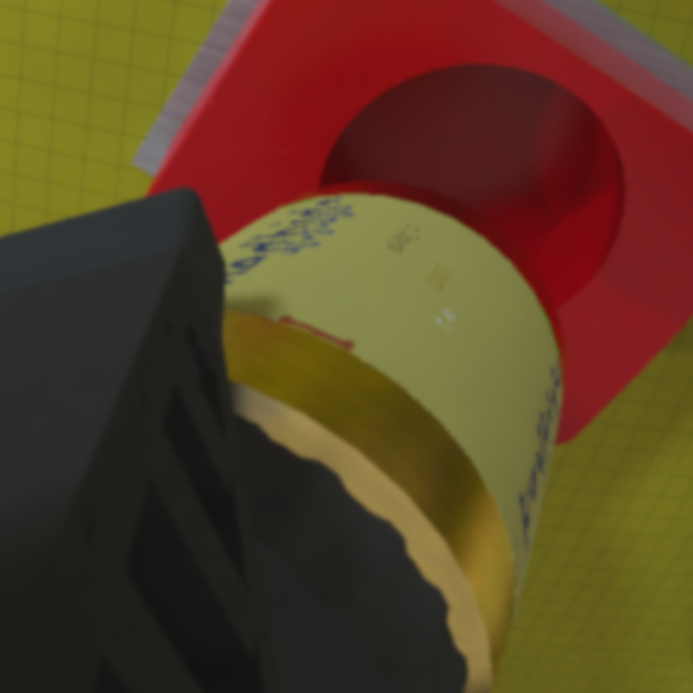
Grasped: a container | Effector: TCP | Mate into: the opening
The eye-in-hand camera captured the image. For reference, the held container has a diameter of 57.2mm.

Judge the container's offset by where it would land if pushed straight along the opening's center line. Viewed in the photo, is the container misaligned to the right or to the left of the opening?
Left
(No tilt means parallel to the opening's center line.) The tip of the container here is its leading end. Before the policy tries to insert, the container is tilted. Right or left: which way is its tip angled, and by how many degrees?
Right, 12 degrees
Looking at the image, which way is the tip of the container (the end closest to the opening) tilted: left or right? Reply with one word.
right
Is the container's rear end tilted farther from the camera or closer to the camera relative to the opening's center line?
Closer
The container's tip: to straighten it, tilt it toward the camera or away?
Toward, by 17°.
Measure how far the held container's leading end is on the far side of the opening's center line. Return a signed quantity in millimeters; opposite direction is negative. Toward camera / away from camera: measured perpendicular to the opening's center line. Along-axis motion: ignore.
1.5
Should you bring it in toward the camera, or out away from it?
In toward the camera
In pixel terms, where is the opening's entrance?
[472, 210]
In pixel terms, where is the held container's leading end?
[382, 356]
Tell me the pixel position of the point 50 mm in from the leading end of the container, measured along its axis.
[268, 516]
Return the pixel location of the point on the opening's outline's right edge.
[625, 197]
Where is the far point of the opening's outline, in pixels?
[476, 335]
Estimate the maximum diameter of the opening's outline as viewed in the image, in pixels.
310 px
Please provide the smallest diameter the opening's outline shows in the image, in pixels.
269 px
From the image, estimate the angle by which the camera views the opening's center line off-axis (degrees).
30 deg
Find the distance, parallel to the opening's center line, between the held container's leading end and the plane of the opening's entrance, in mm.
41.7 mm
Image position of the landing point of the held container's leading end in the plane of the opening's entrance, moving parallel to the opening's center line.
[386, 223]
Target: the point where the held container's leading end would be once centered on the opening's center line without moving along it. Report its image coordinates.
[489, 341]
